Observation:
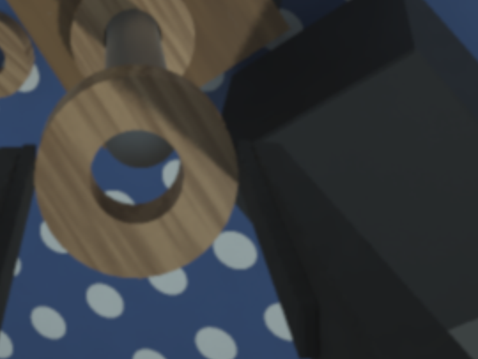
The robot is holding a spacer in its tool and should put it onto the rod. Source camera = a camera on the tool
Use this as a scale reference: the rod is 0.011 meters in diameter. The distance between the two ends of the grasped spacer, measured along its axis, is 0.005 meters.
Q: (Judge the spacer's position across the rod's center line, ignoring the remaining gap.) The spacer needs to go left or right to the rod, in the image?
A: Right
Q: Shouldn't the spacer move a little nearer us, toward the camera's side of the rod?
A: Yes
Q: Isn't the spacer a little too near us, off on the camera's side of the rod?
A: No
